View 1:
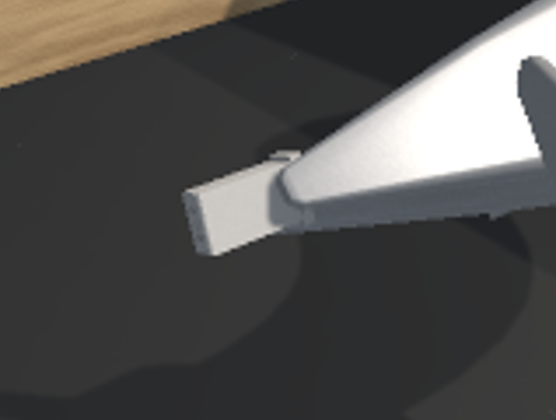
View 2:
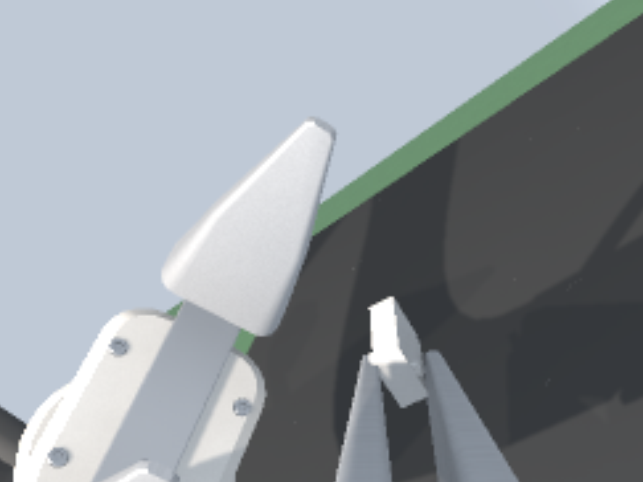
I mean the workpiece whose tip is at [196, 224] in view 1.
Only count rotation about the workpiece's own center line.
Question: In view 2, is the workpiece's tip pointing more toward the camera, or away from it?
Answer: Away

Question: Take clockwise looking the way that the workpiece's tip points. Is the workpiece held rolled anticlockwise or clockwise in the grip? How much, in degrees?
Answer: 28° anticlockwise

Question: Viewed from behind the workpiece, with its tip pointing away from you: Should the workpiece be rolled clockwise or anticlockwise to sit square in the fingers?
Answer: Clockwise
